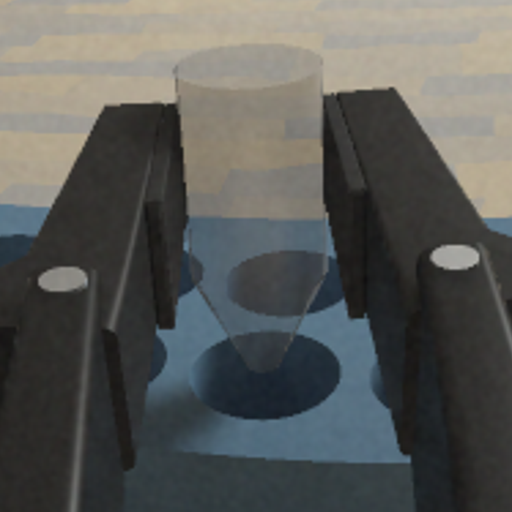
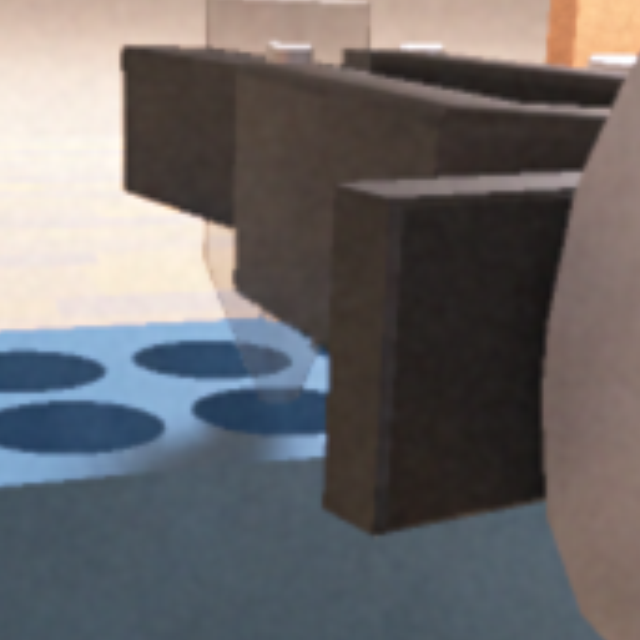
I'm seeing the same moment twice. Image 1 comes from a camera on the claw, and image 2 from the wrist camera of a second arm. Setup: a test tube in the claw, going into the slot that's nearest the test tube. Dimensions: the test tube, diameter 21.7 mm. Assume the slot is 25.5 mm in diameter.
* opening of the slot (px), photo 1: [265, 372]
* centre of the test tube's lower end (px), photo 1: [263, 363]
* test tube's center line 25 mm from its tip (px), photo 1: [257, 238]
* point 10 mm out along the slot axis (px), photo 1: [263, 326]
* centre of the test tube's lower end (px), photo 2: [277, 397]
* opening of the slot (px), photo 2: [280, 410]
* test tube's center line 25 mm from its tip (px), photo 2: [282, 221]
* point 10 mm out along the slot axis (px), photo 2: [282, 341]
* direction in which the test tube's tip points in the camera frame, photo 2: [-0.05, 0.95, 0.32]
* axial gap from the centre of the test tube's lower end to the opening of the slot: 1.8 mm
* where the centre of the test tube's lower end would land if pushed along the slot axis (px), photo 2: [277, 409]
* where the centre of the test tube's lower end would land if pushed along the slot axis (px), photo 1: [263, 371]
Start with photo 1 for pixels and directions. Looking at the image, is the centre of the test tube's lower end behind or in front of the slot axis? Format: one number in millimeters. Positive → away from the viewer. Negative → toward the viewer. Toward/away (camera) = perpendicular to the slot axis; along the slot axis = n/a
0.4
